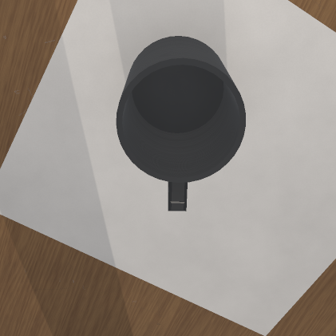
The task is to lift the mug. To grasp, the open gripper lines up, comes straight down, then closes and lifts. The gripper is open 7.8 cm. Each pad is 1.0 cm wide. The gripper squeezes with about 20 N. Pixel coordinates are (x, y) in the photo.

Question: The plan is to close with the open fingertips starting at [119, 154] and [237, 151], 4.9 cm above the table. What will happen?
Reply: It's held firmly, and lifts cleanly.
